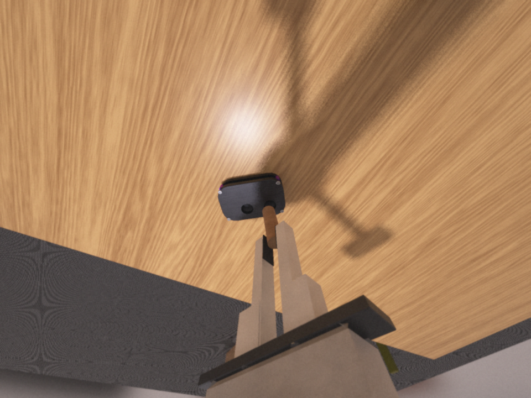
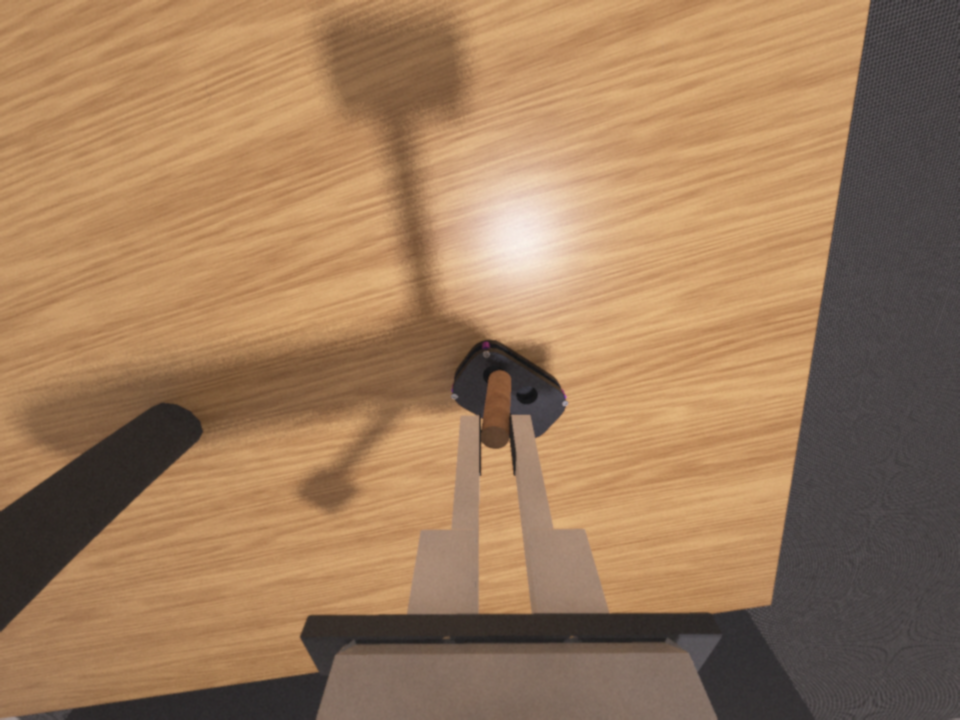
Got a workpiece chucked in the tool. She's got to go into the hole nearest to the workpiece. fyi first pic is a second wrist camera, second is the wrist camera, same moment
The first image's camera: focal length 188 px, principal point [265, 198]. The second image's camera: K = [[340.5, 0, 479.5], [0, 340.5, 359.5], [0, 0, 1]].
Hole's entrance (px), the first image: [270, 205]
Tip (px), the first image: [268, 211]
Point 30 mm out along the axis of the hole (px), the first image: [271, 220]
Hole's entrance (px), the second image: [493, 375]
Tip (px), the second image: [499, 380]
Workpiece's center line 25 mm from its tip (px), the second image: [498, 401]
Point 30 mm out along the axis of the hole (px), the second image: [495, 399]
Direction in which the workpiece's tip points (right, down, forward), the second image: [0.10, -0.45, 0.89]
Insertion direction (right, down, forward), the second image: [0.00, -0.45, 0.89]
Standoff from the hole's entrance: 8.0 mm
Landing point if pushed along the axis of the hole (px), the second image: [499, 374]
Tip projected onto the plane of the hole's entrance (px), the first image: [268, 207]

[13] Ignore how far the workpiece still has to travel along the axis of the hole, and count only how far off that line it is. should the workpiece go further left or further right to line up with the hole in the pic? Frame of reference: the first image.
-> further right

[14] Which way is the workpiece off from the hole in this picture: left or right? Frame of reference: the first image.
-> left

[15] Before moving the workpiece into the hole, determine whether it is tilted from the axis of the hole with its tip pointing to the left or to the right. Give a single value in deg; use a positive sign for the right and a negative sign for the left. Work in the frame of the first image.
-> -4.2

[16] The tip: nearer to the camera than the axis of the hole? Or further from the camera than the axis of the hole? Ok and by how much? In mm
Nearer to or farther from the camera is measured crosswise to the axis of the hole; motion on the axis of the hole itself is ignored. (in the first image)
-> 2.9 mm further

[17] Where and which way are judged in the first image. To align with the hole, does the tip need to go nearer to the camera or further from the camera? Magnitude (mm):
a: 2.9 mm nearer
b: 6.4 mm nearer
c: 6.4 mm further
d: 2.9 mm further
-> a

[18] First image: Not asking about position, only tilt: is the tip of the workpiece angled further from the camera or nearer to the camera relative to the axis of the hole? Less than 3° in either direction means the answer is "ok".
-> Further

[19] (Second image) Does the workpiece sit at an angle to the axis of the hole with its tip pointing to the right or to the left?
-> Right
